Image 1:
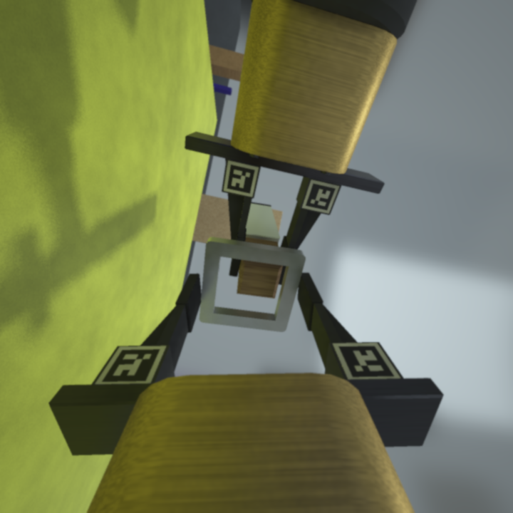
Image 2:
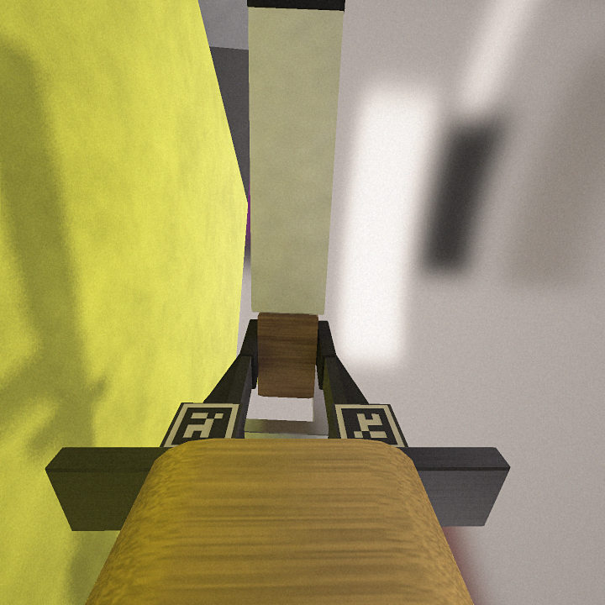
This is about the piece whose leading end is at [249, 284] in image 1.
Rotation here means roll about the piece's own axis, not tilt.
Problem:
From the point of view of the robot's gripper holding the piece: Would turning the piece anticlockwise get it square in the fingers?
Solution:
Yes

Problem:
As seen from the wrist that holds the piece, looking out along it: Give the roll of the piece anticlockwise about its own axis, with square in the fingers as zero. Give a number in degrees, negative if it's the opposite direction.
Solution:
-9.1
